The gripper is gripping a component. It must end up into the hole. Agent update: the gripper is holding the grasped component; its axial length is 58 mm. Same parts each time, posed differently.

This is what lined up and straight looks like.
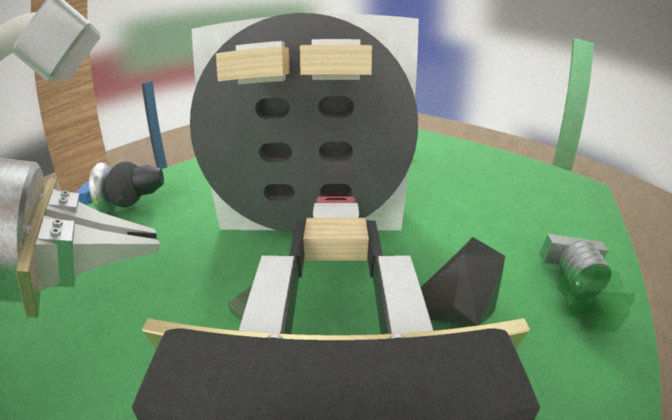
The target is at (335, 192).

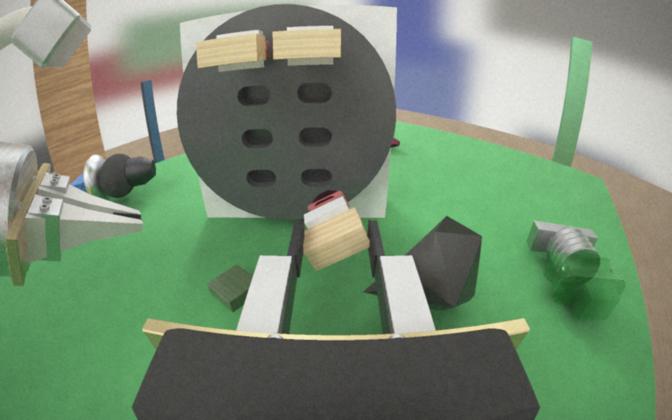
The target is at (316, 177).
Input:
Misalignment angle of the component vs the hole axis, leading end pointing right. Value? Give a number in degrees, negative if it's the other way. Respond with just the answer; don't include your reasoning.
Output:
-8
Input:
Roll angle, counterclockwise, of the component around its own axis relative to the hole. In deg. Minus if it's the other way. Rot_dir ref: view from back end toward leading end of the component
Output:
25
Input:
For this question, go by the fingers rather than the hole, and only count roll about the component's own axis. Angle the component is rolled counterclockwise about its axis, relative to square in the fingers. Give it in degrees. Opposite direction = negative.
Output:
25
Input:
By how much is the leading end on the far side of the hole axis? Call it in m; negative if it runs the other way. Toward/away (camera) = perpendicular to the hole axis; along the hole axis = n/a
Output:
0.0072
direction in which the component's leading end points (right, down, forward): [-0.14, -0.48, 0.87]

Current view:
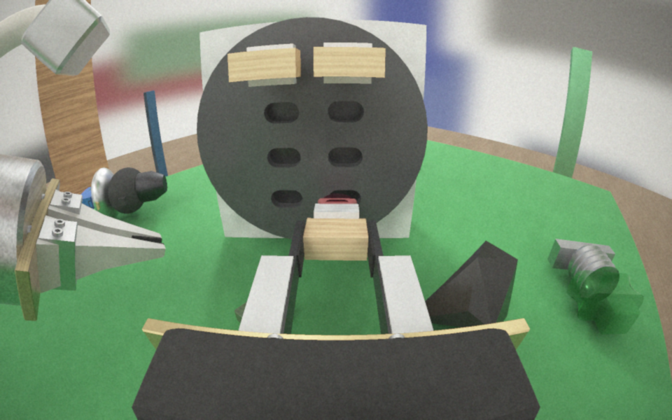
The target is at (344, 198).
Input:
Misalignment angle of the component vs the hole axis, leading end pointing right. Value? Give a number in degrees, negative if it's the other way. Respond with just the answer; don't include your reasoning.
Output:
1
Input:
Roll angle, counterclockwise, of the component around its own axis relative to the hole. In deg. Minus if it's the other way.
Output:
0
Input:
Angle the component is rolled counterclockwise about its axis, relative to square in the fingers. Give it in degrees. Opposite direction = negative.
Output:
0
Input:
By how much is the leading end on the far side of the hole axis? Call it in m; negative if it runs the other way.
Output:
-0.0010
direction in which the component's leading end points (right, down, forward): [0.02, -0.46, 0.89]

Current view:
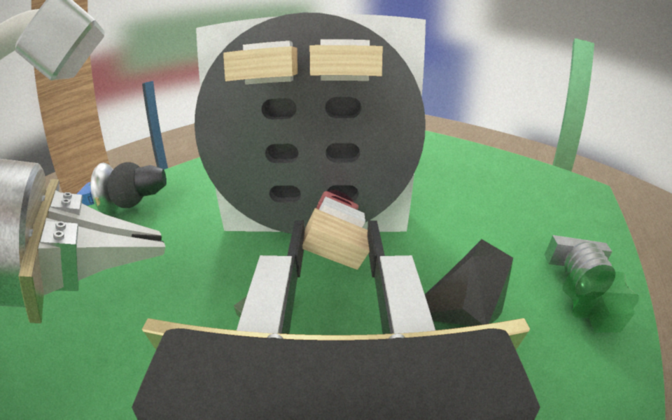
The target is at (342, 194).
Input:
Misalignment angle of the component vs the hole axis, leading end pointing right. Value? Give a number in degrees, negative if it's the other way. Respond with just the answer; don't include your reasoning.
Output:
2
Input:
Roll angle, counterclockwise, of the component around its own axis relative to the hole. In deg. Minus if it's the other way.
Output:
-25
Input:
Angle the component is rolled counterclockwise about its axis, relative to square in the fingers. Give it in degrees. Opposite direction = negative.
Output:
-25
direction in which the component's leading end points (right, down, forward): [0.04, -0.49, 0.87]

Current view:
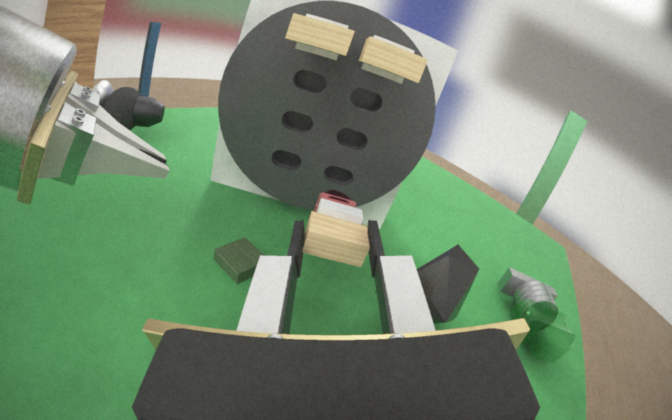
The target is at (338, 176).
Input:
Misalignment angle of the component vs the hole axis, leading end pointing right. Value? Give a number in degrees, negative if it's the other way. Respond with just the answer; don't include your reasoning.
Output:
0
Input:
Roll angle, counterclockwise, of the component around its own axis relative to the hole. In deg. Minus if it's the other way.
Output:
1
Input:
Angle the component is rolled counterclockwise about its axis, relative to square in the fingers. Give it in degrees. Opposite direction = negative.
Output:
-18
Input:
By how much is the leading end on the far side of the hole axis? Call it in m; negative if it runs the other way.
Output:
0.0052
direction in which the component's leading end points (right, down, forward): [0.00, -0.49, 0.87]

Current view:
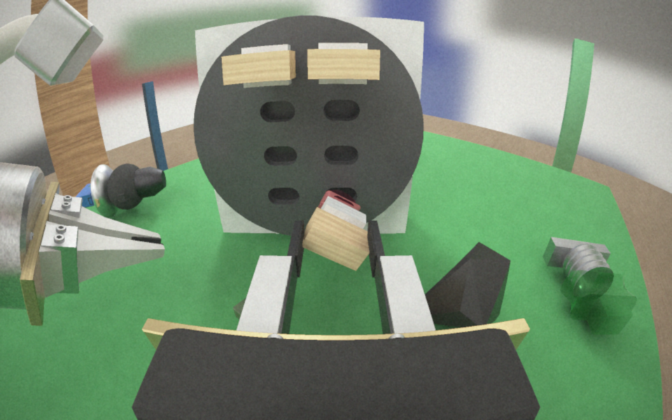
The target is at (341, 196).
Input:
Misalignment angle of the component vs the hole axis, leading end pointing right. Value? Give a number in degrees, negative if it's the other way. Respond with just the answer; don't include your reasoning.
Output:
4
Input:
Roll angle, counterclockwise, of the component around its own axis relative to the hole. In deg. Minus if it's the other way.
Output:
-27
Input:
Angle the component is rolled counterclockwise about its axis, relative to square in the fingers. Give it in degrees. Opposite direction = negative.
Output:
-27
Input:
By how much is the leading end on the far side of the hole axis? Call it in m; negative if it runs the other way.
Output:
-0.0017
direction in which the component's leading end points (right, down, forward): [0.07, -0.49, 0.87]

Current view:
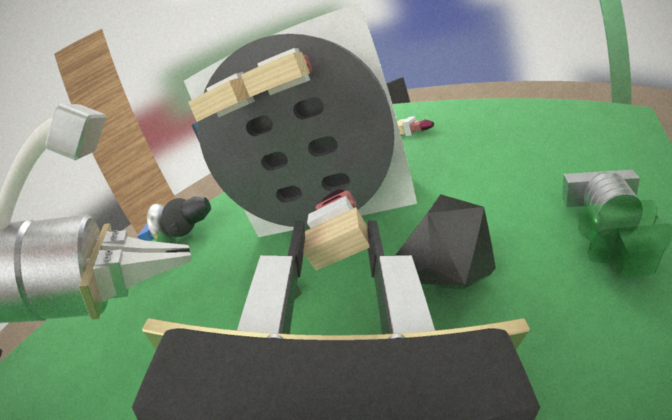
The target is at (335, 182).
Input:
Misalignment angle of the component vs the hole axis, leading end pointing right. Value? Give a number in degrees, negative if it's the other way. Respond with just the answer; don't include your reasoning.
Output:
-7
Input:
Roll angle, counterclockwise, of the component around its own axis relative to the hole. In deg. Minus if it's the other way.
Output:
10
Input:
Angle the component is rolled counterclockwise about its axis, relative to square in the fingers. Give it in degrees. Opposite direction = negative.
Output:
29
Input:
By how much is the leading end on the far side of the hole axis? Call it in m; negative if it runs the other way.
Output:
-0.0027
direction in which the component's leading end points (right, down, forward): [0.00, -0.49, 0.87]

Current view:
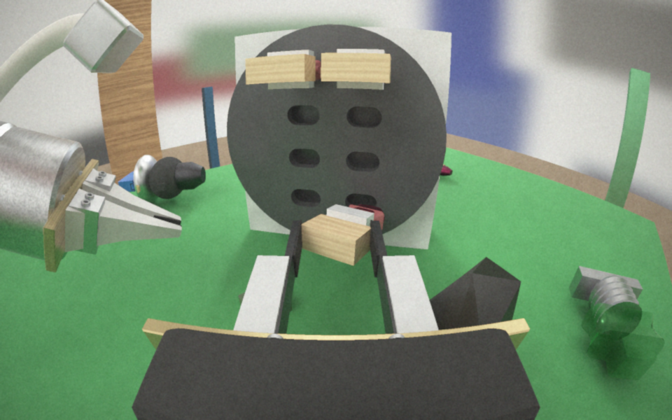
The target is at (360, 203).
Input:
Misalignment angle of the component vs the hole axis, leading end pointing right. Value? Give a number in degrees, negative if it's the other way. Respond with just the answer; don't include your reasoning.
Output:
20
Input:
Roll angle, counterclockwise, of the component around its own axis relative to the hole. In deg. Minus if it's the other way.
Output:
0
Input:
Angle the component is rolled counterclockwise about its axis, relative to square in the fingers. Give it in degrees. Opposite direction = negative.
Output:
-3
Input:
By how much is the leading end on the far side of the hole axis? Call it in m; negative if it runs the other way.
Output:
0.0002
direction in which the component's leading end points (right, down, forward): [0.51, -0.27, 0.82]
